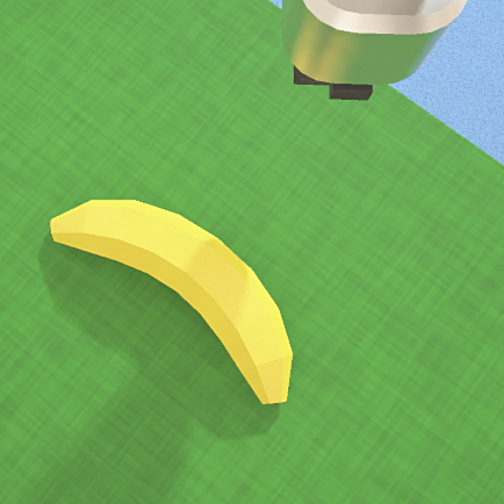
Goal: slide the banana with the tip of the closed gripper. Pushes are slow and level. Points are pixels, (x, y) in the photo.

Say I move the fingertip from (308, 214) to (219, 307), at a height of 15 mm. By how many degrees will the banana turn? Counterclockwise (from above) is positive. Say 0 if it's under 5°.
-27
